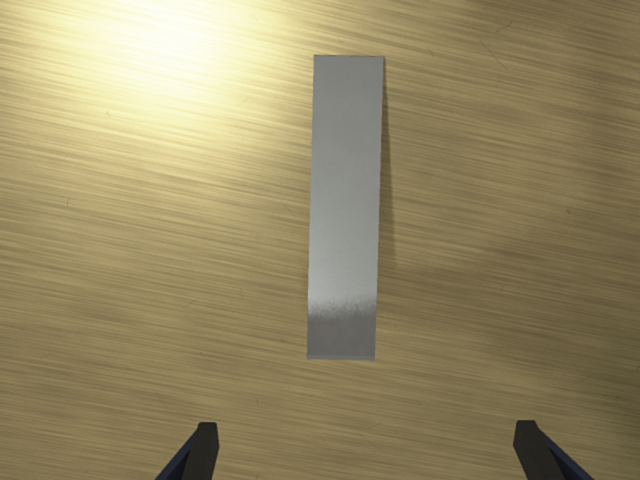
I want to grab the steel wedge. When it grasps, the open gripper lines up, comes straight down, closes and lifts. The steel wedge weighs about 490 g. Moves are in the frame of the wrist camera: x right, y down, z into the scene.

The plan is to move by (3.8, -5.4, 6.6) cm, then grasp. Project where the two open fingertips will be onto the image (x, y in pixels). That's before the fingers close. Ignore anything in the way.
(345, 237) and (549, 234)

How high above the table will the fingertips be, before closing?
1.6 cm

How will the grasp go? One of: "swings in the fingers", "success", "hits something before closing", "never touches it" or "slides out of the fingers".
hits something before closing

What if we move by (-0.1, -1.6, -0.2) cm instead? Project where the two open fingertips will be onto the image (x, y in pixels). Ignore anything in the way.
(213, 376) and (511, 374)

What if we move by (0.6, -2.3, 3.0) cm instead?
(254, 330) and (500, 328)

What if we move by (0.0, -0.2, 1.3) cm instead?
(226, 413) and (498, 411)

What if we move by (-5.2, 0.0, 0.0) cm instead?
(26, 432) and (320, 430)

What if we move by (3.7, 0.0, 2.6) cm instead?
(347, 404) and (599, 403)

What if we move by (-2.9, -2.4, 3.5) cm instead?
(150, 326) and (388, 324)
